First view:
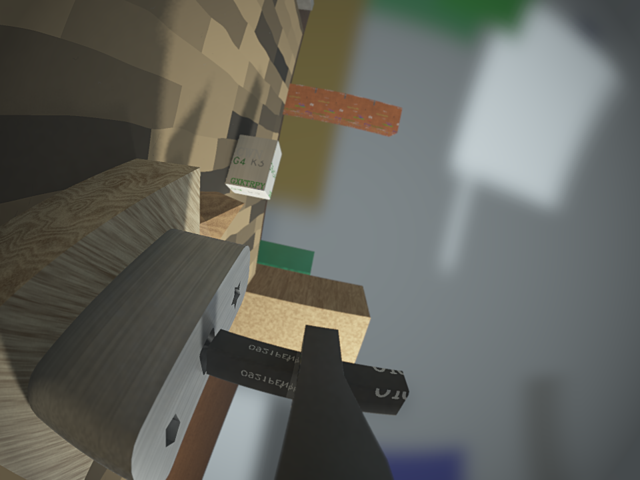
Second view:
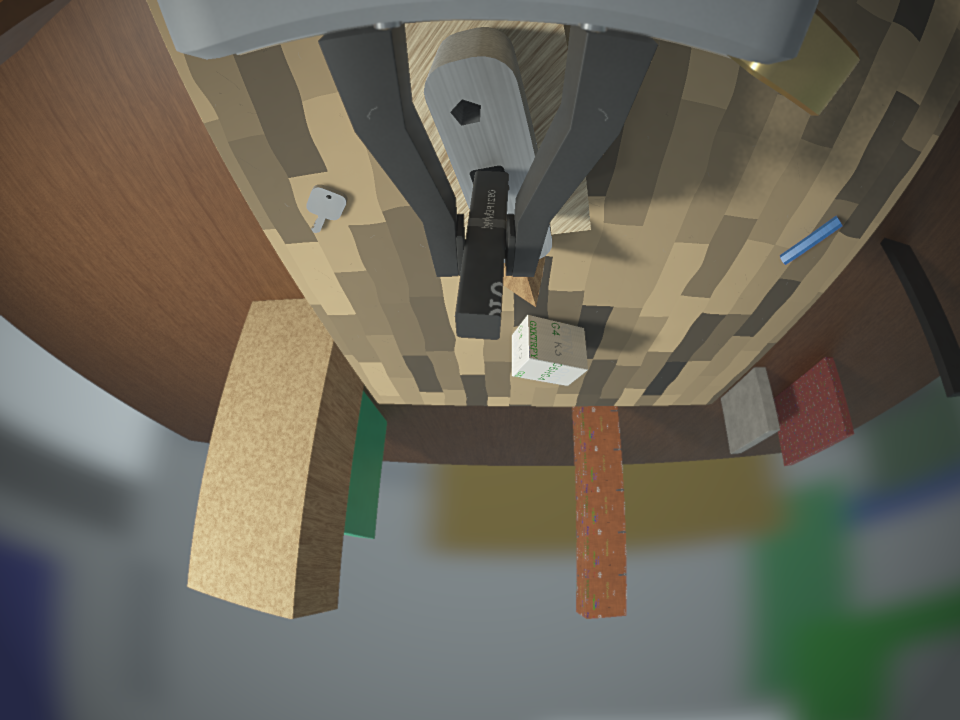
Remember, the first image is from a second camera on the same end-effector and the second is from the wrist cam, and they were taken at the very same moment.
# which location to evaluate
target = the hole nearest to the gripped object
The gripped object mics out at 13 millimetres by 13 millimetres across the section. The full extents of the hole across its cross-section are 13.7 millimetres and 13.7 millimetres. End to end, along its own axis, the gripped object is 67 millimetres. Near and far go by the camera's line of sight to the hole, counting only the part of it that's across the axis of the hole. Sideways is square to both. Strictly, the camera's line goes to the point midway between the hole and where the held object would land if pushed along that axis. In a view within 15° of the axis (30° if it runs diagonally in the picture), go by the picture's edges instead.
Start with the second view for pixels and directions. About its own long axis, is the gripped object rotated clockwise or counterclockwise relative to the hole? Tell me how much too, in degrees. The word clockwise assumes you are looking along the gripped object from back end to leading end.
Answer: clockwise, 15.2°
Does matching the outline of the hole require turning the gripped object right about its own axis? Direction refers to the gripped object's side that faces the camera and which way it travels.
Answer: no
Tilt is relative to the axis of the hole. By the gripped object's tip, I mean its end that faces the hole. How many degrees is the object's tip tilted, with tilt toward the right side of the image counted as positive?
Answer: 2.3°
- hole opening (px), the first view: (208, 351)
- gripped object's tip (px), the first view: (213, 351)
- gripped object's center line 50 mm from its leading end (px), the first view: (354, 387)
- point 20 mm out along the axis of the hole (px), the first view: (263, 366)
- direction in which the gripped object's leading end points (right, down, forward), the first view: [-0.97, -0.25, -0.01]
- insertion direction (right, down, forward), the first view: [-0.98, -0.21, -0.02]
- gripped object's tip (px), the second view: (491, 184)
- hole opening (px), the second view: (489, 181)
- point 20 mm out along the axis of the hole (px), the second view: (488, 214)
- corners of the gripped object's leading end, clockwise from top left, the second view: (474, 170), (509, 172), (507, 198), (475, 196)
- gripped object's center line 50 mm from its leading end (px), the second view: (482, 281)
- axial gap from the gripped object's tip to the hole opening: 1.9 mm
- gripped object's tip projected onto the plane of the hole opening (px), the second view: (491, 181)
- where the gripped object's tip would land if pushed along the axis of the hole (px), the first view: (208, 349)
